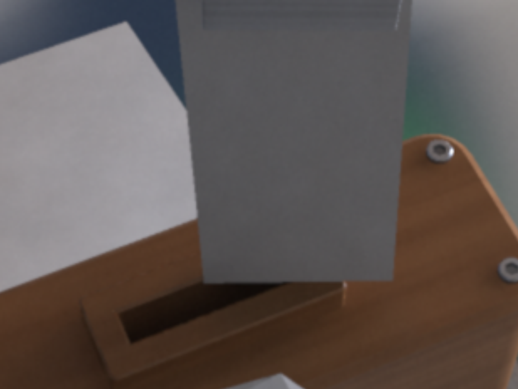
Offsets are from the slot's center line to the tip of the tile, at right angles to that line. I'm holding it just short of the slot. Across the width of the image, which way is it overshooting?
To the right.
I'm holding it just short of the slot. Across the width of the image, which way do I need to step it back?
To the left.
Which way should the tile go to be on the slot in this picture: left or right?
left
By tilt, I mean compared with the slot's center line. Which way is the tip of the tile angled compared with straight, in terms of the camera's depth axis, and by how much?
Toward the camera, 4°
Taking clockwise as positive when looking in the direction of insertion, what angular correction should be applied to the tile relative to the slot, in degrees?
-24°
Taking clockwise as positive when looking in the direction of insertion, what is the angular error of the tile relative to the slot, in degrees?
24°
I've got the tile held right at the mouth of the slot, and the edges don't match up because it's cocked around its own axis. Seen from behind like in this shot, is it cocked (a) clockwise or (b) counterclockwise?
a
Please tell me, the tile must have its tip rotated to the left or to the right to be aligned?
To the left.
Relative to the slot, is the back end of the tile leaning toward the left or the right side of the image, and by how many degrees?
Toward the left side, 2 degrees
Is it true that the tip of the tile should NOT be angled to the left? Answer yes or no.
no
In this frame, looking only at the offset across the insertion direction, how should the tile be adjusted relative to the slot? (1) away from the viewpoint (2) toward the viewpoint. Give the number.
2
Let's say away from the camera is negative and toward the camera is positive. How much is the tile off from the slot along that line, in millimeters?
-3.1 mm
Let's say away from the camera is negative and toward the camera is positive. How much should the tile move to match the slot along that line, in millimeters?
+3.1 mm
